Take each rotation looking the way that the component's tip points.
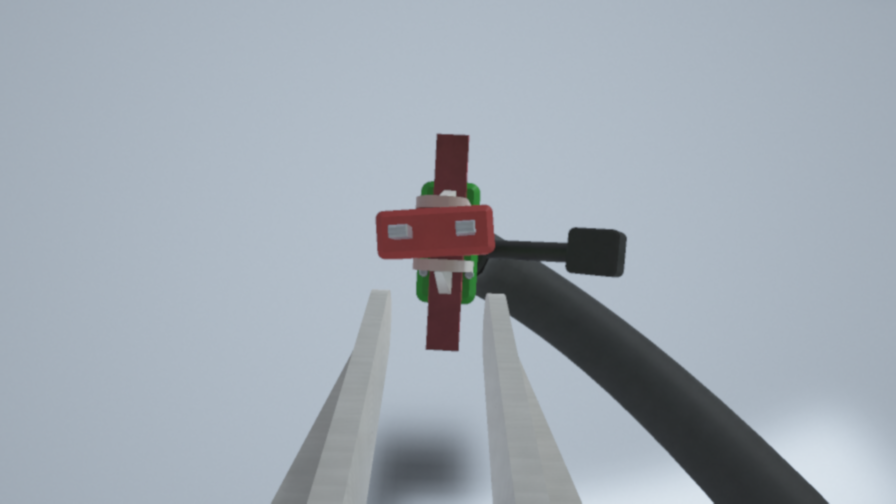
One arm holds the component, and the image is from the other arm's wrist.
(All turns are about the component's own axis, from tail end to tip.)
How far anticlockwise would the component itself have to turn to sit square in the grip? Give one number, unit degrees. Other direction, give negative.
6.3
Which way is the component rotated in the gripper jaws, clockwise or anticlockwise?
clockwise
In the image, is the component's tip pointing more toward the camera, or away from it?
toward
